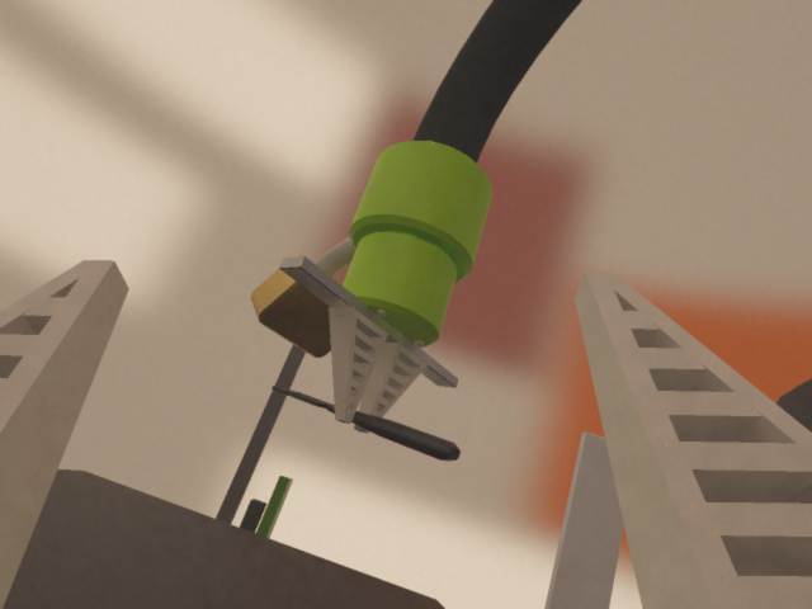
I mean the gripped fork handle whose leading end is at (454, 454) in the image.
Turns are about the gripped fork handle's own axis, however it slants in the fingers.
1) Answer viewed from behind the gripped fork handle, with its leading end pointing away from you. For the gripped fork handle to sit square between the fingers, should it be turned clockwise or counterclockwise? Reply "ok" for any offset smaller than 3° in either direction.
counterclockwise
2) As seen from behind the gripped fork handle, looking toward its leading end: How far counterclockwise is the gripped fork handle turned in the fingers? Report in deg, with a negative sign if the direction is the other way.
-11
